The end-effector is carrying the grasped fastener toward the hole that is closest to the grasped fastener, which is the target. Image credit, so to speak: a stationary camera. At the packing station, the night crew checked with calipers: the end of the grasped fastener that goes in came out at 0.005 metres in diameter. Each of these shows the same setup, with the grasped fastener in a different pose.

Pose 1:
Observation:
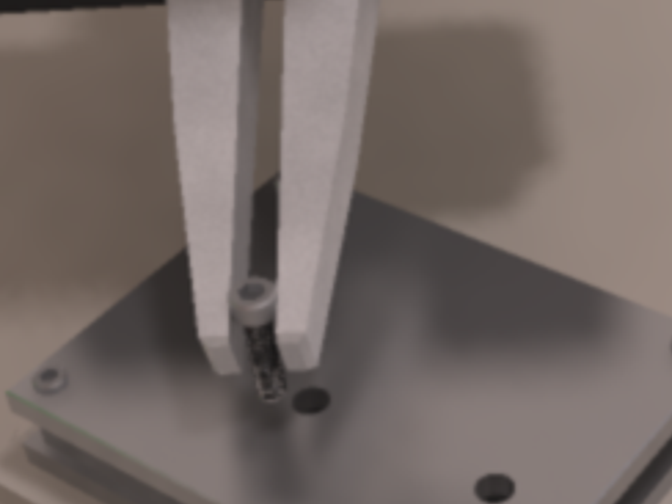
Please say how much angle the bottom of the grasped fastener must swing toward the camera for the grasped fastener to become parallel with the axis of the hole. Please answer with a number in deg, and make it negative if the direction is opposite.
0

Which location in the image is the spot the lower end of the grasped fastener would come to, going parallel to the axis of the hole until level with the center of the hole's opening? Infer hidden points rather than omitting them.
(274, 404)

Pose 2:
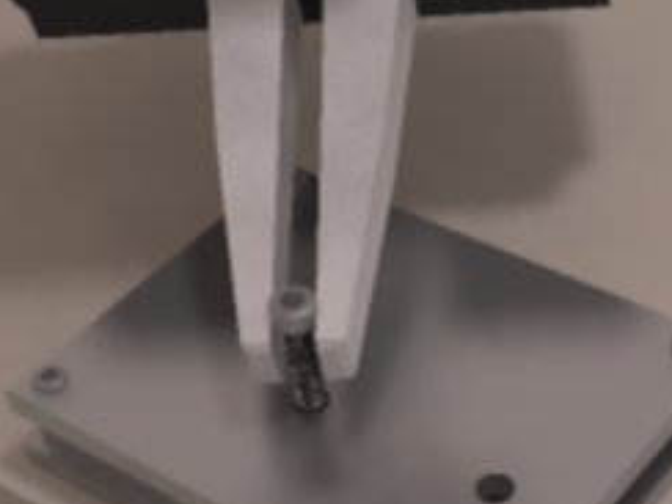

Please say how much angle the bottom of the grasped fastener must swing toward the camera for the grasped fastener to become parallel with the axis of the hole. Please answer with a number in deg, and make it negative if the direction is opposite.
0

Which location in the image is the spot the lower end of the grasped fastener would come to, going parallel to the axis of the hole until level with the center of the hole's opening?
(310, 400)

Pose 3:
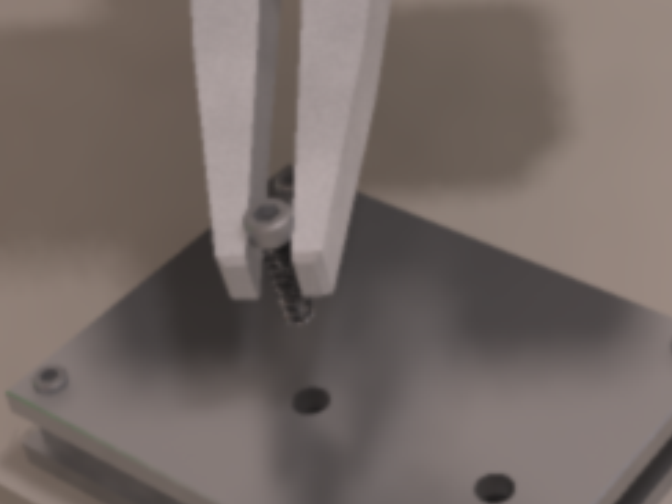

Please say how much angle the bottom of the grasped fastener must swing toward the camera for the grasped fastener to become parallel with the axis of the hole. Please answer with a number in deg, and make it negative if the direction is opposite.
1

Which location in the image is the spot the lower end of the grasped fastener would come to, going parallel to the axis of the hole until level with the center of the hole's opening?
(311, 381)

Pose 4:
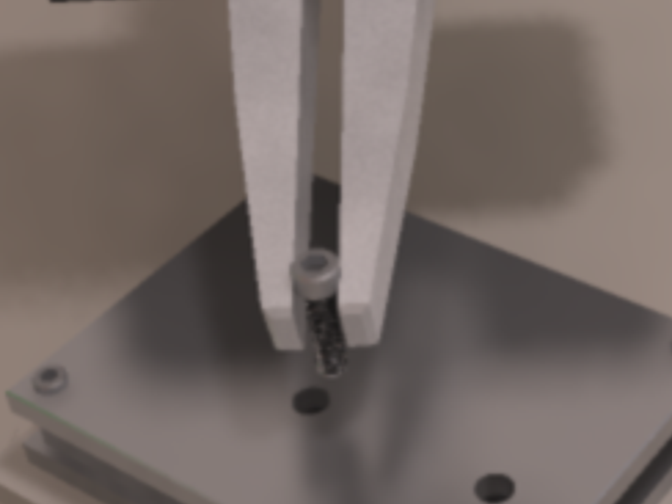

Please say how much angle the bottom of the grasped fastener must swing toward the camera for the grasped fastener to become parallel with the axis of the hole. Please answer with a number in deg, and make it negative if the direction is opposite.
0

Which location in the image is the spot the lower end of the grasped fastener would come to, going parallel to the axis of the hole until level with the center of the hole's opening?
(339, 409)
